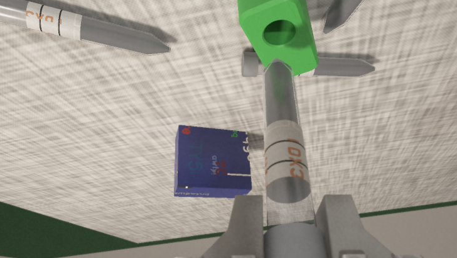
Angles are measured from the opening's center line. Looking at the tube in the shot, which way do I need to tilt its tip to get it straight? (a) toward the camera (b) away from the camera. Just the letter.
a

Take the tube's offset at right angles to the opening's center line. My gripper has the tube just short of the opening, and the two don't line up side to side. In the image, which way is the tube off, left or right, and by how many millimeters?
Left, 3.9 mm

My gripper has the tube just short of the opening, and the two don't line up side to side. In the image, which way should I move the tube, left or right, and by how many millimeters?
Right, 3.9 mm

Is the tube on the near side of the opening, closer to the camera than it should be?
No

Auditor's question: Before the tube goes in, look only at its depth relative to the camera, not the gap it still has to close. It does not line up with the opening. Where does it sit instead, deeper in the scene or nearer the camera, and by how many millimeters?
Deeper in the scene, 6.1 mm

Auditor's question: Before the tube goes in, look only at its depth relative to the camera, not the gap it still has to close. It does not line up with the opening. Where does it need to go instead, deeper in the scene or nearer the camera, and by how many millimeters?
Nearer the camera, 6.1 mm
